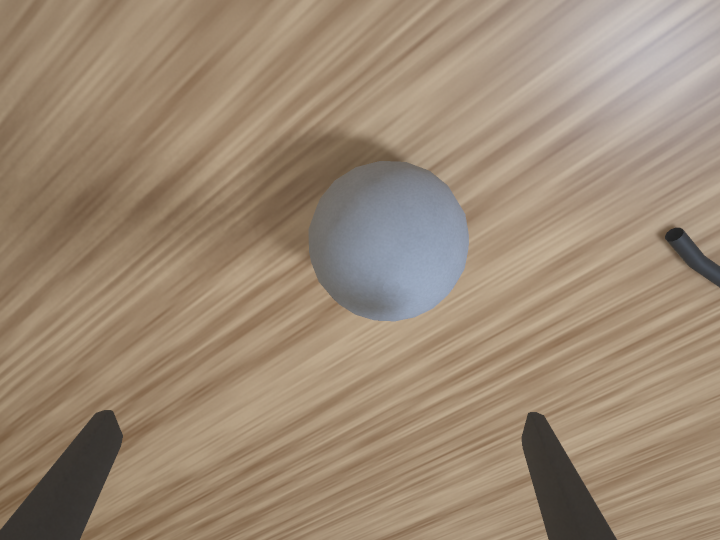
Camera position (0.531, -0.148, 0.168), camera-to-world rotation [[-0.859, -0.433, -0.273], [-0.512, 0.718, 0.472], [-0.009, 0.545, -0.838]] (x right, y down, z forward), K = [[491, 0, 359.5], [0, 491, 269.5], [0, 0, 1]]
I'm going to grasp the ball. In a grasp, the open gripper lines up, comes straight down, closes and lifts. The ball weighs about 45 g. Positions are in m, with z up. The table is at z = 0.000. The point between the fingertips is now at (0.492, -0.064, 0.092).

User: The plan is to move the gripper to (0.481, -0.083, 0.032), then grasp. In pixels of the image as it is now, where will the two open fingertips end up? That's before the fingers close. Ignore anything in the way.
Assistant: (246, 251) and (538, 252)

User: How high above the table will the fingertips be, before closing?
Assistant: 0.032 m

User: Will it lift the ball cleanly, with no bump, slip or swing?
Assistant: Yes.
